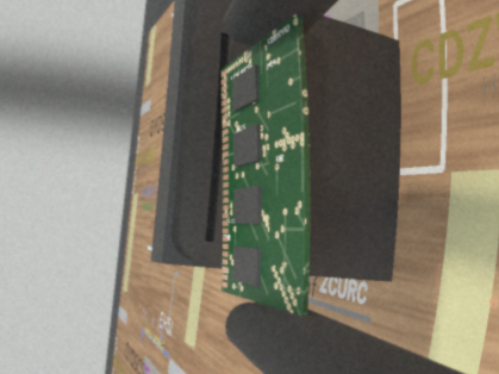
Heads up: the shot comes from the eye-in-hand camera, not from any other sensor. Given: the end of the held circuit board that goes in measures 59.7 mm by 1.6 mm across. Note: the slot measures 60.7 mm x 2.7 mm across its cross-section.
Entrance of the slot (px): (218, 133)
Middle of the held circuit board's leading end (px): (225, 178)
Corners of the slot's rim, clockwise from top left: (220, 32), (229, 33), (213, 242), (204, 241)
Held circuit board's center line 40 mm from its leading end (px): (301, 161)
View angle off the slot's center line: 24°
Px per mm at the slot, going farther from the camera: 3.3
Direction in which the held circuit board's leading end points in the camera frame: [-0.19, 0.01, 0.98]
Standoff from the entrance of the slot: 6.3 mm
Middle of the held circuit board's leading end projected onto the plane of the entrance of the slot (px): (216, 180)
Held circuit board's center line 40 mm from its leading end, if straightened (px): (301, 161)
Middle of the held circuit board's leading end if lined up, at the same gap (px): (227, 129)
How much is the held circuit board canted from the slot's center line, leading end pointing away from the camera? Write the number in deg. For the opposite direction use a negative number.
0
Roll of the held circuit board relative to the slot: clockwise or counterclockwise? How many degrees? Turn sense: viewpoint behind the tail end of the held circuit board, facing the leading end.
Counterclockwise, 5°
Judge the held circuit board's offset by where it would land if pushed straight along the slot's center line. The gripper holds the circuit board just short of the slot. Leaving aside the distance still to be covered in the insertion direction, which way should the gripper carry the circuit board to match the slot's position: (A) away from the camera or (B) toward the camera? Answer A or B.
A
